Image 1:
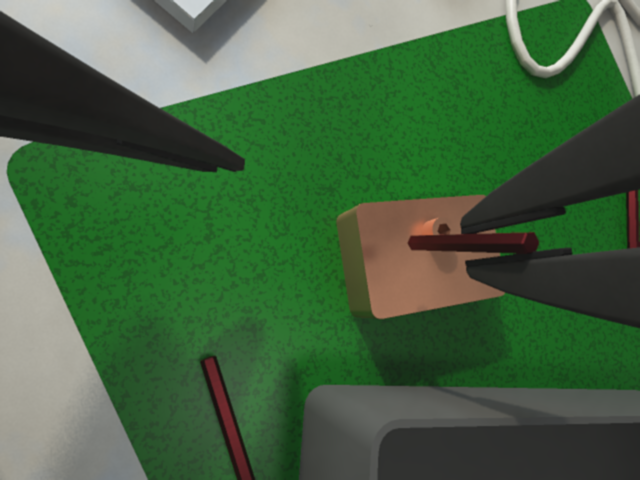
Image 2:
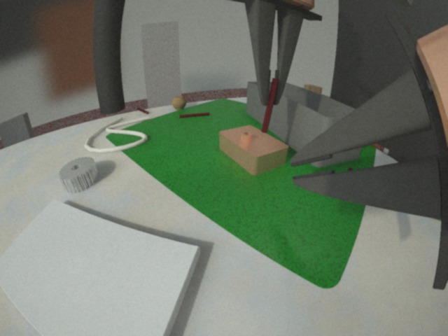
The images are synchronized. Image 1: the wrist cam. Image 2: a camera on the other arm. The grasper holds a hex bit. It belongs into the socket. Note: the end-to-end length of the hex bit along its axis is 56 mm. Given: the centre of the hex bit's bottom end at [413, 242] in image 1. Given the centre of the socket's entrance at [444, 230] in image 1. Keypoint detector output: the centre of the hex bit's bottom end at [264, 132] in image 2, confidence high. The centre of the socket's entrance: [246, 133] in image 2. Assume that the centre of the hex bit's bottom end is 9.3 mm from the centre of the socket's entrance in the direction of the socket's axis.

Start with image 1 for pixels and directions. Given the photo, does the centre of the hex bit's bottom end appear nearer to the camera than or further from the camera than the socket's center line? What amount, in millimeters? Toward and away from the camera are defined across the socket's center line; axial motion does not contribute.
Nearer, 23 mm
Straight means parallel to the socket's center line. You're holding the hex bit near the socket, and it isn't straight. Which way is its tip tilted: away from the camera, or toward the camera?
away
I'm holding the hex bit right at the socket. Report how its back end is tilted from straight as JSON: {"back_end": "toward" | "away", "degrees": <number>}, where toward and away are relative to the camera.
{"back_end": "toward", "degrees": 3}
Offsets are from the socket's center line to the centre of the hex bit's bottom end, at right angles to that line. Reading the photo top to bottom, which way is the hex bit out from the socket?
Toward the bottom
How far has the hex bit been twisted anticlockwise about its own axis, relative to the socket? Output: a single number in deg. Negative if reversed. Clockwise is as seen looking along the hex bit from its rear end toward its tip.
-3
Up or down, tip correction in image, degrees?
Down 8°
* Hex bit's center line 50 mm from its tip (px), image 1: [513, 242]
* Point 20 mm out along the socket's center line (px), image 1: [476, 221]
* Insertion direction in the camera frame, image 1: [-0.35, 0.15, 0.92]
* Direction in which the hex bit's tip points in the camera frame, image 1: [-0.35, 0.00, 0.94]
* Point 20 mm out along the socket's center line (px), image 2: [247, 116]
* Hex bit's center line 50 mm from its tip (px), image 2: [274, 84]
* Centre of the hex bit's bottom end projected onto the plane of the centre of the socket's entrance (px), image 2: [263, 140]
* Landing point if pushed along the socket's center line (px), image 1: [401, 245]
